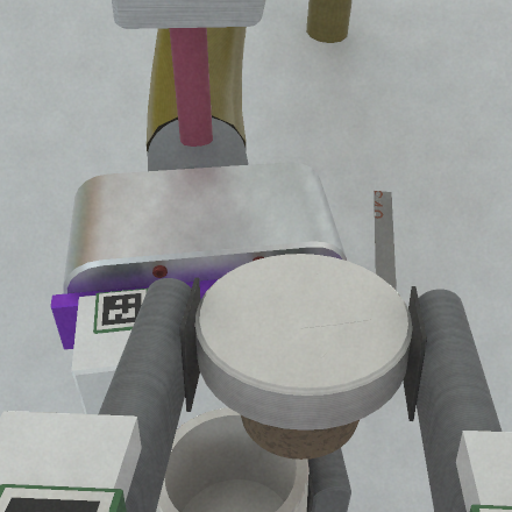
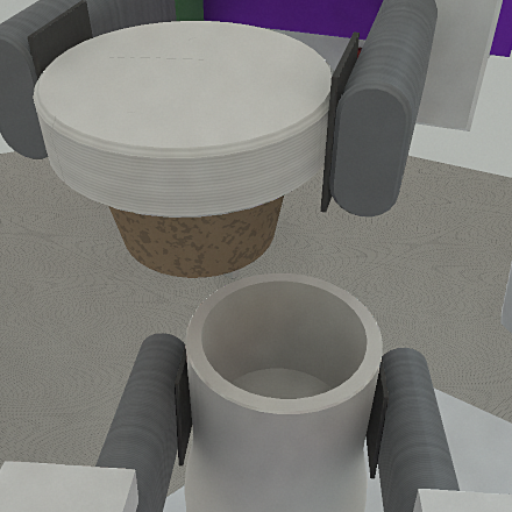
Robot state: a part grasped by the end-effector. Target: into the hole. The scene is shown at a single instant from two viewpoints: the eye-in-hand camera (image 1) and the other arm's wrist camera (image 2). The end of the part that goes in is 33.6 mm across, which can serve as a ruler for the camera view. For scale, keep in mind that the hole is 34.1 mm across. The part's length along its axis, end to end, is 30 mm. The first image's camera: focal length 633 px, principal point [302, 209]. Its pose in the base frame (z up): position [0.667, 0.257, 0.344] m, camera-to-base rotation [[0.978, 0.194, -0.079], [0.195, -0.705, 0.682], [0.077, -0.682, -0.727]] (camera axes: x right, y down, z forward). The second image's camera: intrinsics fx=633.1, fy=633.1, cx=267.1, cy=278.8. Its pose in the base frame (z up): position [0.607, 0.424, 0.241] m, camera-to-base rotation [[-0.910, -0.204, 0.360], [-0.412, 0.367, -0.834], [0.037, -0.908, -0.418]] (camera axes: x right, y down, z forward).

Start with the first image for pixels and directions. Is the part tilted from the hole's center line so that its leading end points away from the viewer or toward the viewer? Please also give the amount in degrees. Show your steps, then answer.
If it were straight, the part would be seen about 40° from end-on
It's seen about 43° from end-on
Its tail end leans 43 - 40 = 3° away from the viewer, so its leading end points toward the viewer
Answer: toward, 3 deg
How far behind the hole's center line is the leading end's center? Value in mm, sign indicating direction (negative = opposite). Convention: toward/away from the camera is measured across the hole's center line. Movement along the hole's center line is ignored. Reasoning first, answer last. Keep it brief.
The first image: leading end at [300, 410], hole at [231, 467]
The second image: leading end at [199, 227], hole at [284, 334]
Let g be the gap along the axis, d the offset away from the first image's camera, and s the offset to the right in the first image
s ≈ 17.4 mm
In the first image it looks 11.3 mm out along the axis: 0.59 g + 0.81 d - 0.07 s = 11.3
In the second image it looks 19.0 mm out along the axis: 0.71 g - 0.7 d + 0.09 s = 19.0
Solving: g = 23.2 mm, d = -1.4 mm
Answer: -1.4
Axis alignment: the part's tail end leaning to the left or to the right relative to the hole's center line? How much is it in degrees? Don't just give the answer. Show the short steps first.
Leading end at [300, 410]
30 mm back along its center line: [304, 312]
If it were straight, that would be at [303, 315]
The difference has a component of 0.7 px to the right
At about 4.6 px/mm, that's 0.7 / 4.6 = 0.2 mm
Its tail end leans asin(0.2 / 30) = 0° that way
Answer: 0 deg
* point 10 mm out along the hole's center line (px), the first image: [229, 442]
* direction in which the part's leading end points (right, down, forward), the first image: [-0.03, 0.87, 0.49]
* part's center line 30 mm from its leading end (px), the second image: [188, 74]
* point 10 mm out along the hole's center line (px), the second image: [286, 297]
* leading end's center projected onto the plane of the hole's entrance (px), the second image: [204, 317]
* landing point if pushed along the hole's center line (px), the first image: [297, 470]
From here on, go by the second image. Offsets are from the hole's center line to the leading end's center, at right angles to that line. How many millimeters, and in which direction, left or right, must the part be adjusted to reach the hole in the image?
16.6 mm, right
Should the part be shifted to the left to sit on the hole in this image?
No
